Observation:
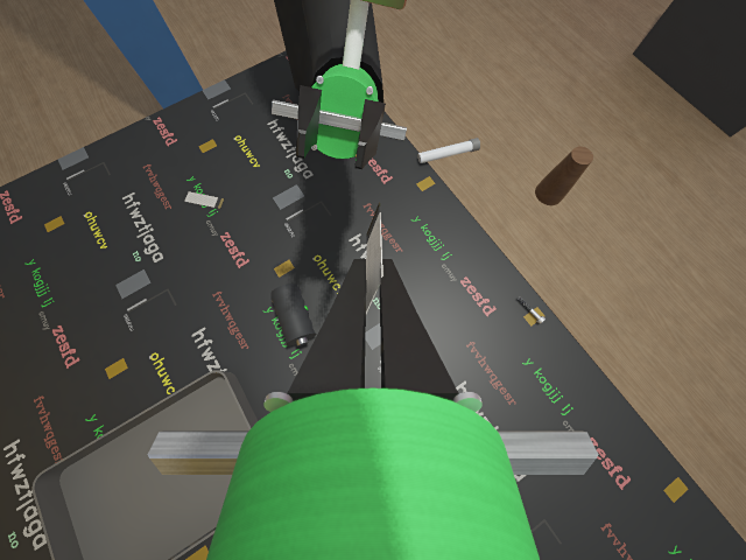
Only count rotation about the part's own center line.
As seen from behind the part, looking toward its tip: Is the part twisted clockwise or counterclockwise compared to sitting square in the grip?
Clockwise
